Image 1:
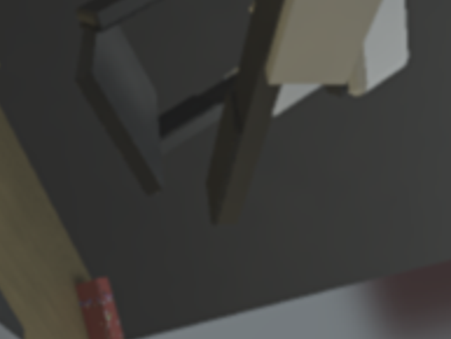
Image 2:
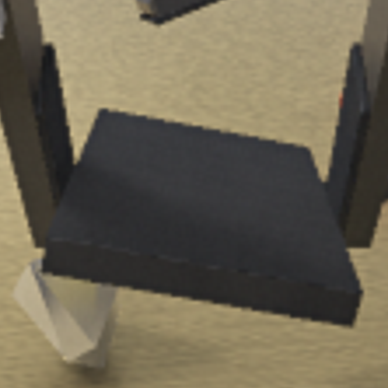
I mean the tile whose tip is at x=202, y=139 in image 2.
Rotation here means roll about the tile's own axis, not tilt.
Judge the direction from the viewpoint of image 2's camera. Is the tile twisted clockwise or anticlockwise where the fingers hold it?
Clockwise

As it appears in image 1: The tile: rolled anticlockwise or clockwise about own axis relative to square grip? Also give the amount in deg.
Anticlockwise, 11°

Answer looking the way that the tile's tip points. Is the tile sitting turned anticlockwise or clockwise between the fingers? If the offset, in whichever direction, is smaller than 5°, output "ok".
Clockwise

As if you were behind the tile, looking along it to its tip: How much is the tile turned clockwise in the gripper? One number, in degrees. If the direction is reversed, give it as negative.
11
